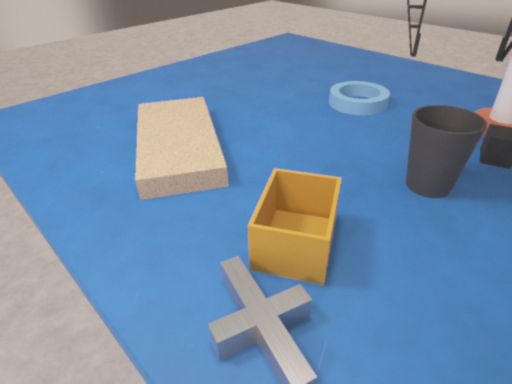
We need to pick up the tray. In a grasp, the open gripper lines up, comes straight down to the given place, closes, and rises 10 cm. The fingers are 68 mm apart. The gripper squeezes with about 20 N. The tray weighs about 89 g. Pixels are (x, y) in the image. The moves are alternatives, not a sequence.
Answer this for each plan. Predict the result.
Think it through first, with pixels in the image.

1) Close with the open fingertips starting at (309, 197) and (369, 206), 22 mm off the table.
Way in: clear.
Between the pads: nothing. They close 3 mm to the side of it.
Answer: The fingers miss it, and close on air.

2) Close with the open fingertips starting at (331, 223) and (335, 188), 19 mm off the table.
Way in: a finger hits the tray at (337, 194).
Answer: A finger hits the tray on the way in.
